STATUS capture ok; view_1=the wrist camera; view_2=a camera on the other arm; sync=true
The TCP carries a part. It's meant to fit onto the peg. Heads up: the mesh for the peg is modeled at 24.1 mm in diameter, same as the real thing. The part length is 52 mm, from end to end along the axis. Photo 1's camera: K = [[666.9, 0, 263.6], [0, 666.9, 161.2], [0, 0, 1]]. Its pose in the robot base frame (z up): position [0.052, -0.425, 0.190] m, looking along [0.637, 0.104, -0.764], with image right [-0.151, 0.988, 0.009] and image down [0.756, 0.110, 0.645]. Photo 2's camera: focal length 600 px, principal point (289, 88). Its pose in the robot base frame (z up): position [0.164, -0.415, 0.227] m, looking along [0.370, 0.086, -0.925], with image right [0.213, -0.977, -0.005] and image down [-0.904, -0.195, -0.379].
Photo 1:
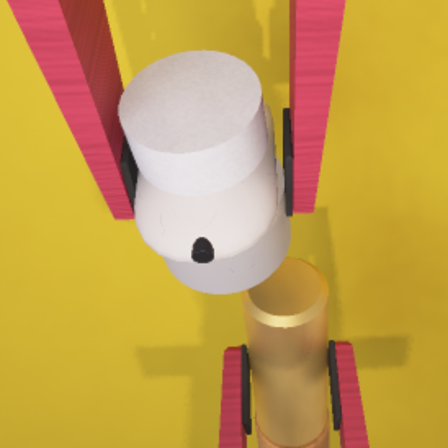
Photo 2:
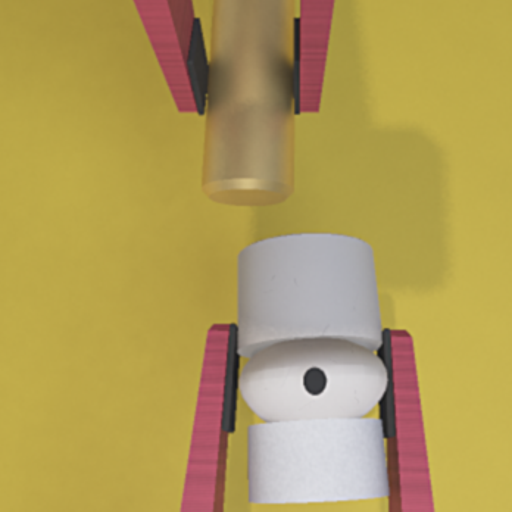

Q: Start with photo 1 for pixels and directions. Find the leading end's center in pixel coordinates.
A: (226, 236)
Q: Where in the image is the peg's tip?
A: (284, 285)
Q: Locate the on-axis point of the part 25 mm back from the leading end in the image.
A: (211, 179)
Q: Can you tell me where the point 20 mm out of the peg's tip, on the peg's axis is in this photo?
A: (281, 236)
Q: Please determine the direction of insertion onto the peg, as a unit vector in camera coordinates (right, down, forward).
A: [0.06, 0.75, 0.66]
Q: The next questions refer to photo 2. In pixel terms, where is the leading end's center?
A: (305, 254)
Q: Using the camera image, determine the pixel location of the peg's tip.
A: (247, 198)
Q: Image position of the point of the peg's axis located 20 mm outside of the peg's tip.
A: (245, 278)
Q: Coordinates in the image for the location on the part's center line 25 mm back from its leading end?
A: (311, 359)
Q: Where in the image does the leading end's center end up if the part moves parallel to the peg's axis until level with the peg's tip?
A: (304, 204)
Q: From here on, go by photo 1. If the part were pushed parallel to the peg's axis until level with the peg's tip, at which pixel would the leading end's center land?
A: (230, 268)
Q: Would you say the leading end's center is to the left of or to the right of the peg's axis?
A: left
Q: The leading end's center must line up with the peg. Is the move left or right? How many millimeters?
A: right, 14 mm
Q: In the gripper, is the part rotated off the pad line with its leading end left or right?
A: right
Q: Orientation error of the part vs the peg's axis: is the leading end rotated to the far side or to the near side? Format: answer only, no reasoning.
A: far side
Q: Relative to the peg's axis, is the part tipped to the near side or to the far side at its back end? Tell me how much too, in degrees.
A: near side, 9°
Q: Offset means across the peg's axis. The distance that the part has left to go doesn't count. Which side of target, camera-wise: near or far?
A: Far.
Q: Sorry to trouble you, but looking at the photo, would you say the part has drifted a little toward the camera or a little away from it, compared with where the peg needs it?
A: away
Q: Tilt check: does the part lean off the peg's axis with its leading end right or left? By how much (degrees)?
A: right, 3°
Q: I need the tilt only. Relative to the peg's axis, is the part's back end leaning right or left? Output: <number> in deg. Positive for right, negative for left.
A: -3
